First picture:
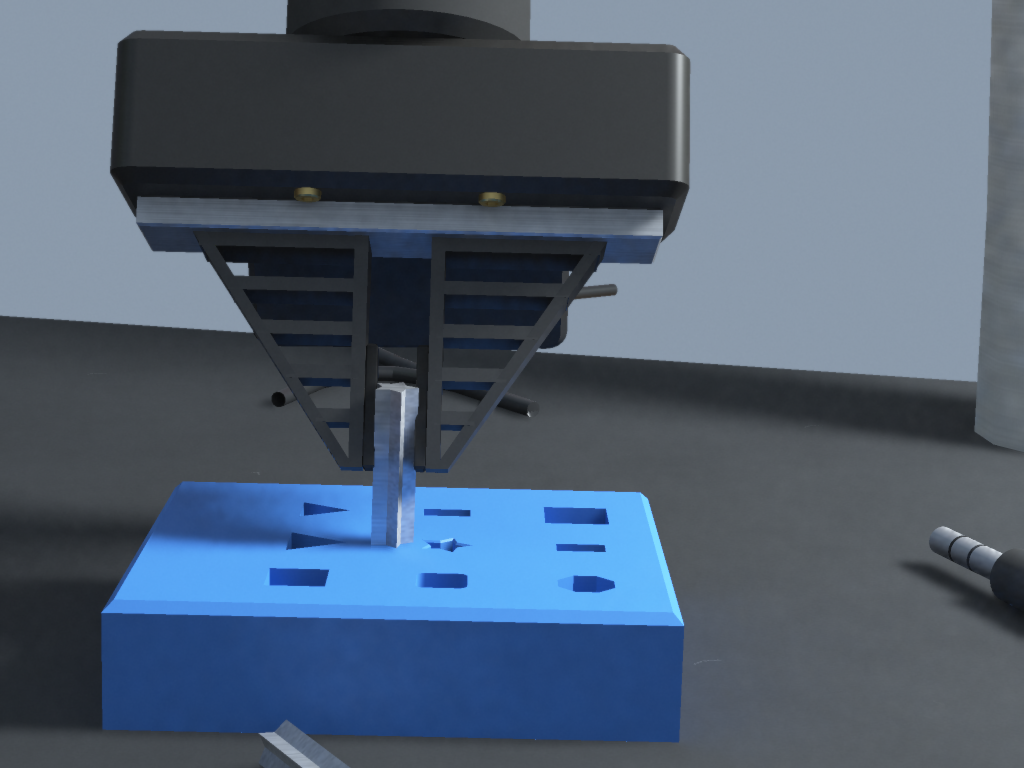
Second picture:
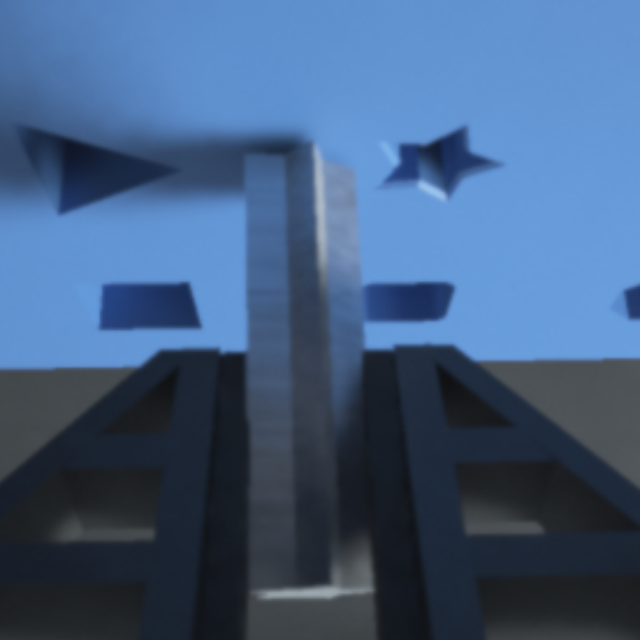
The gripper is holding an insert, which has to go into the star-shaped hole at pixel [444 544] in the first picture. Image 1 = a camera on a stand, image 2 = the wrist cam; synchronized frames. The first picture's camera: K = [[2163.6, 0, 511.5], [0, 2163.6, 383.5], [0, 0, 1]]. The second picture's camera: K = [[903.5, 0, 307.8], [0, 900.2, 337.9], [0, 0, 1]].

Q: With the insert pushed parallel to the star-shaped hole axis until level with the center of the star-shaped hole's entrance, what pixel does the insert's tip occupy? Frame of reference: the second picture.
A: [295, 167]

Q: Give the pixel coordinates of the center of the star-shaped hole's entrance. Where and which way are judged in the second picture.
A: [434, 166]

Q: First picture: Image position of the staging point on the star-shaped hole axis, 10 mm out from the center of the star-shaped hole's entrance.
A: [445, 493]

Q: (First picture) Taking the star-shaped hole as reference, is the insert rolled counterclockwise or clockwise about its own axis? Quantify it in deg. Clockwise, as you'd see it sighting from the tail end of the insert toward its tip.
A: 0.0 degrees

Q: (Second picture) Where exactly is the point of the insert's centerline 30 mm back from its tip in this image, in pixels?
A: [309, 590]

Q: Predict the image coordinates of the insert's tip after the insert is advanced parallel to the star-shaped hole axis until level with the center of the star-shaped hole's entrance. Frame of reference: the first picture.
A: [390, 543]

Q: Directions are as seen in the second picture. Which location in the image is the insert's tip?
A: [295, 171]

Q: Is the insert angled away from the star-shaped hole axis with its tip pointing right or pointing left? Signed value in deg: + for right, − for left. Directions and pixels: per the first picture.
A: -0.9

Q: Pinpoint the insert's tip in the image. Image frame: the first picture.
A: [390, 541]

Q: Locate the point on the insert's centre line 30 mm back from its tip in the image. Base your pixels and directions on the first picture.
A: [395, 387]

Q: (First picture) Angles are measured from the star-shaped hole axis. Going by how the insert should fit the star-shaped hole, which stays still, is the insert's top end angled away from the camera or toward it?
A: The top end is angled 2.5 degrees toward the camera.

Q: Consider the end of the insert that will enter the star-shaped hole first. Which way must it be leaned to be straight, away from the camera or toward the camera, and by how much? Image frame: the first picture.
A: Toward the camera, 2.5°

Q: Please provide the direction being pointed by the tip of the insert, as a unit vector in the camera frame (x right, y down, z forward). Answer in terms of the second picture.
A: [-0.03, -0.94, 0.35]

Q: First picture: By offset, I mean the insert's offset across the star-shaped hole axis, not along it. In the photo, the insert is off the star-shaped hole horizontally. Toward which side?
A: The left side

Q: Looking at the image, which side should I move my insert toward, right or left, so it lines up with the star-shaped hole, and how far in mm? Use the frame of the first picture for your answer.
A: Right, 10 mm

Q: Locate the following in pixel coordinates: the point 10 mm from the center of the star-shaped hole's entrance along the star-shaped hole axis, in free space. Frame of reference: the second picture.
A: [444, 287]

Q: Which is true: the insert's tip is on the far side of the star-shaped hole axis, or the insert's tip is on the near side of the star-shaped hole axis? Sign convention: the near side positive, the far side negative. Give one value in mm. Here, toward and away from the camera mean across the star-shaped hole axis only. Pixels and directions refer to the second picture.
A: 1

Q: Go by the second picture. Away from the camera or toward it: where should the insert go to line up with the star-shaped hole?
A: Away from it
